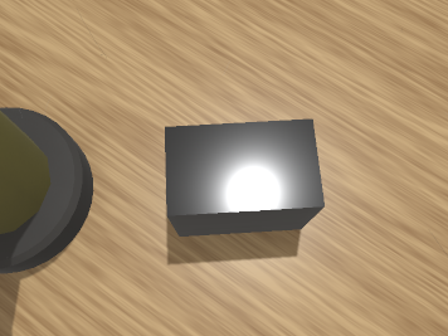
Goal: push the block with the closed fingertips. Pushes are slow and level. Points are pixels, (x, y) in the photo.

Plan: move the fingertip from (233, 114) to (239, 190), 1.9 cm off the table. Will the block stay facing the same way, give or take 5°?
Yes.

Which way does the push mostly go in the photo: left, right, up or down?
down
